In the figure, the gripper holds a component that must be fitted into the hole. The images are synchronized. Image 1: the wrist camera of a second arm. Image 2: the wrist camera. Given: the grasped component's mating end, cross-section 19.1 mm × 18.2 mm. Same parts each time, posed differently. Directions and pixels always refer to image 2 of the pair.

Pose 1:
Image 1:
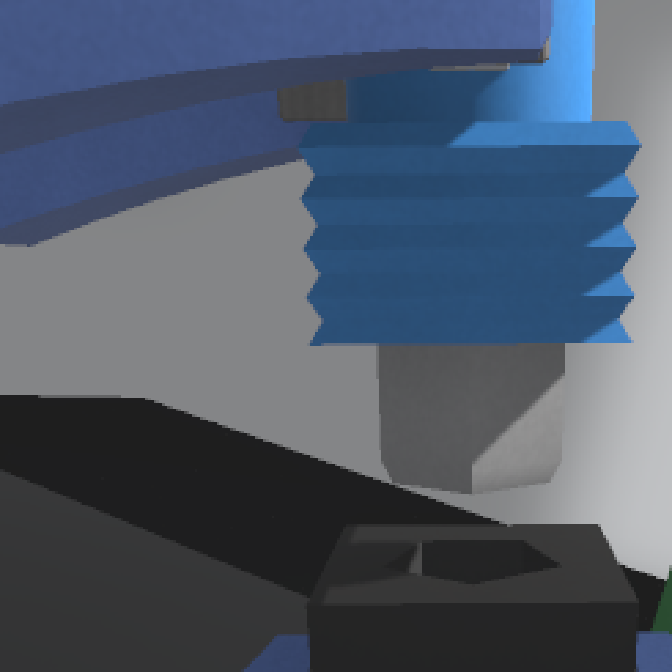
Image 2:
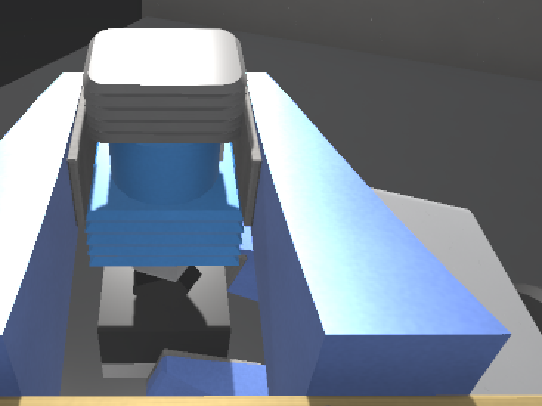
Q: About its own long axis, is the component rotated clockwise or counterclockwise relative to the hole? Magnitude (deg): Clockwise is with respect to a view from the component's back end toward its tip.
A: 0°
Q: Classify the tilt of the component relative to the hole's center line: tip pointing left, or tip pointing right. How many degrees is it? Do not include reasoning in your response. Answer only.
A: 0°
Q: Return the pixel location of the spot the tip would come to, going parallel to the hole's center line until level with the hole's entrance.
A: (164, 274)

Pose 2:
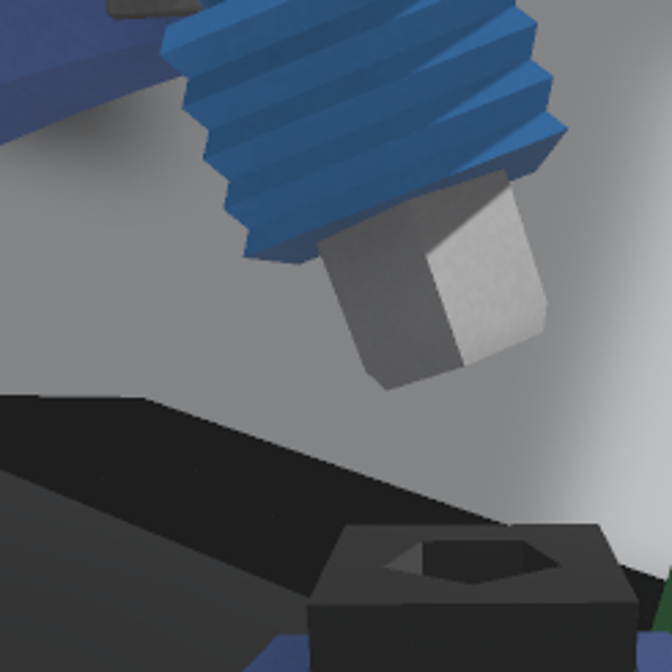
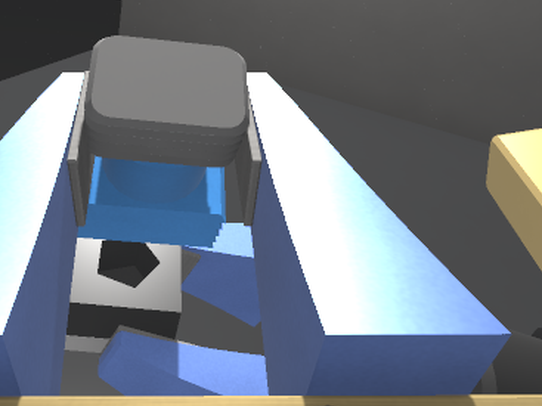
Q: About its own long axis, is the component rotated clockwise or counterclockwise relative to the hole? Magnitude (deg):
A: 1° counterclockwise
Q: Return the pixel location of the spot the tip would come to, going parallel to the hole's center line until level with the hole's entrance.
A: (135, 262)

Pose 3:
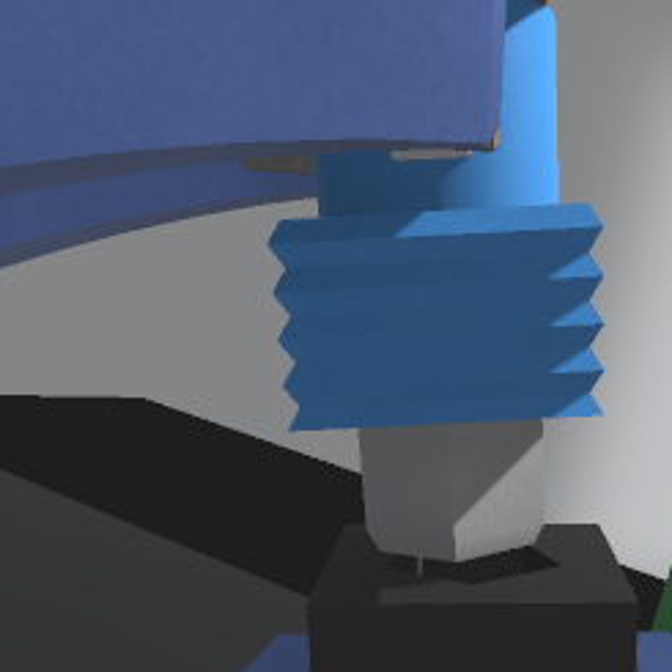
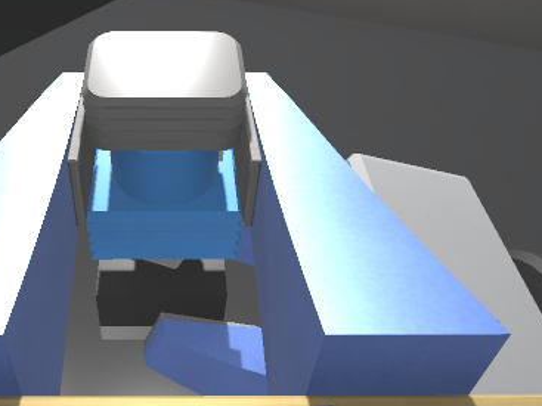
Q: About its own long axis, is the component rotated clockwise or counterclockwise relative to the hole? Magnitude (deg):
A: 0°
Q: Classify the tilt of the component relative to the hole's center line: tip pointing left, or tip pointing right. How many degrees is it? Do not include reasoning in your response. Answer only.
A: 0°
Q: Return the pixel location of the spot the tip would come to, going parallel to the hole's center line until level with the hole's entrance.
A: (164, 245)

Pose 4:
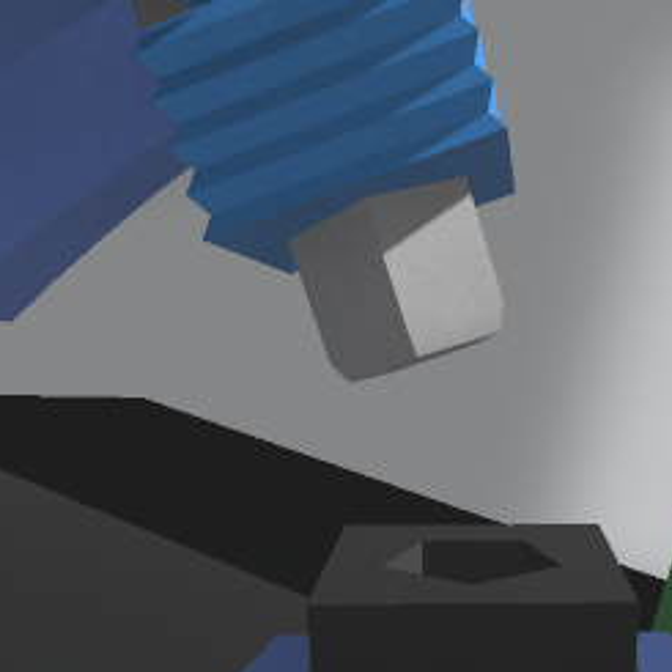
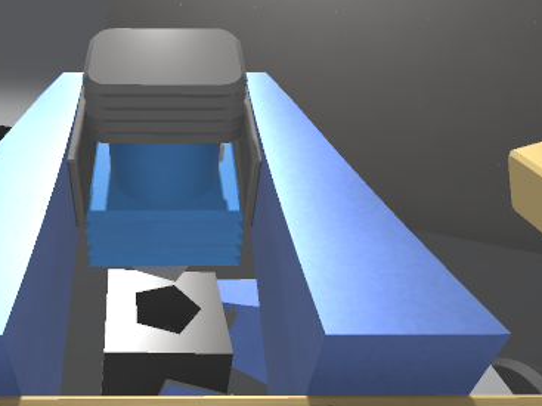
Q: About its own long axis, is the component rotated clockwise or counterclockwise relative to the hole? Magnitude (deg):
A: 3° clockwise
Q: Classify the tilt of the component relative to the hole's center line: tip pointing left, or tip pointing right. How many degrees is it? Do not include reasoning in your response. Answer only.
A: 3° right
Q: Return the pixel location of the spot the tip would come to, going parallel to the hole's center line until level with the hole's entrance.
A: (157, 319)

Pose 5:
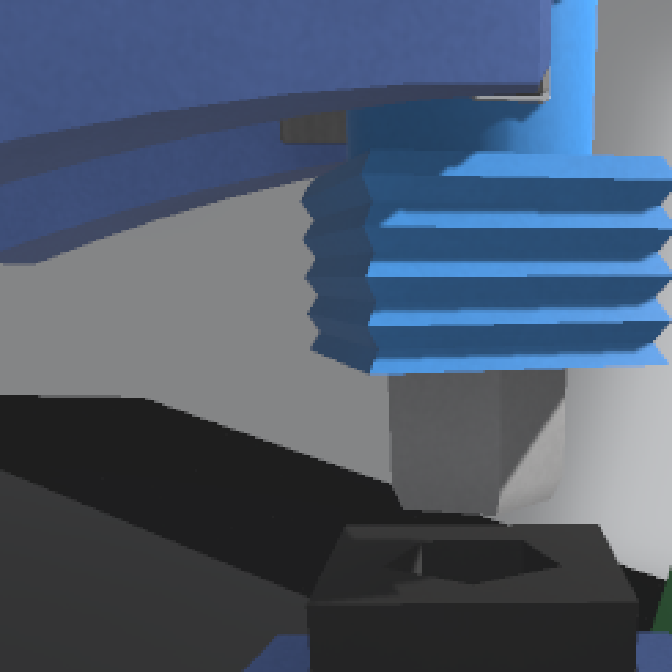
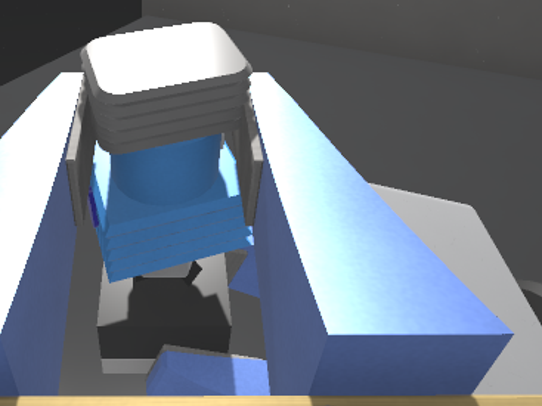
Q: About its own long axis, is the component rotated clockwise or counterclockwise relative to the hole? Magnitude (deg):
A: 17° counterclockwise
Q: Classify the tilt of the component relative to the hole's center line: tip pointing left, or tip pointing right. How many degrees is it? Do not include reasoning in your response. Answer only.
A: 0°
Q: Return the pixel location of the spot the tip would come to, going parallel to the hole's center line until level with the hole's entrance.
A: (164, 269)
